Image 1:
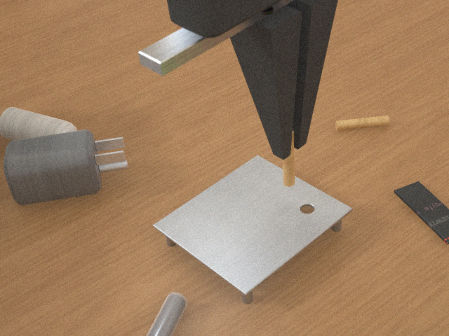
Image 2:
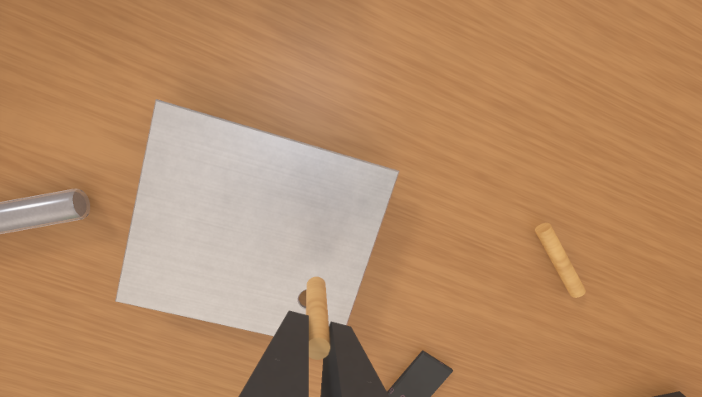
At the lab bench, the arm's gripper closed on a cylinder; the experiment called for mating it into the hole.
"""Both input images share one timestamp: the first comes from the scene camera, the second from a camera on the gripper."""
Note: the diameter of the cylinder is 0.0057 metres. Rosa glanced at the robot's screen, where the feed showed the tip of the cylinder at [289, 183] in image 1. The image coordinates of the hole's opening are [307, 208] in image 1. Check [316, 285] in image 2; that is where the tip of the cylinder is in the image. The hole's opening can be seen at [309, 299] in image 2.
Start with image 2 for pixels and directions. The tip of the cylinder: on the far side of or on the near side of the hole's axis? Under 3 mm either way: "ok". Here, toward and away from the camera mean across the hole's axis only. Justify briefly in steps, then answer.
Image 2: tip at [316, 285], hole at [309, 299]
Image 1: tip at [289, 183], hole at [307, 208]
Let g be the gap along the axis, d the offset away from image 2's camera, and s the offset to the right in image 2
s ≈ 2.2 mm
In image 2 it looks -4.1 mm out along the axis: 0.48 g + 0.88 d - 0.01 s = -4.1
In image 1 it looks 12.6 mm out along the axis: 0.74 g - 0.29 d + 0.61 s = 12.6
Solving: g = 11.0 mm, d = -10.7 mm
Answer: Near side
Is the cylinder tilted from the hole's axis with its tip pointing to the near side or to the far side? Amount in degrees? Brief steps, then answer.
Tip at [316, 285]
30 mm back along its center line: [317, 345]
If it were straight, that would be at [317, 345]
The difference has a component of 0.0 px to the near side
At about 3.86 px/mm, that's 0.0 / 3.86 = 0.0 mm
Its tail end leans asin(0.0 / 30) = 0° that way
Answer: 0 deg
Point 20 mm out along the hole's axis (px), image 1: [306, 177]
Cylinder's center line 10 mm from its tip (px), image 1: [288, 167]
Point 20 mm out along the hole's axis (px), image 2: [308, 334]
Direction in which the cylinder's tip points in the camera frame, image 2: [-0.08, -0.25, 0.96]
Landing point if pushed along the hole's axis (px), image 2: [315, 269]
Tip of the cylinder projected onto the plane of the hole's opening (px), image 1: [289, 199]
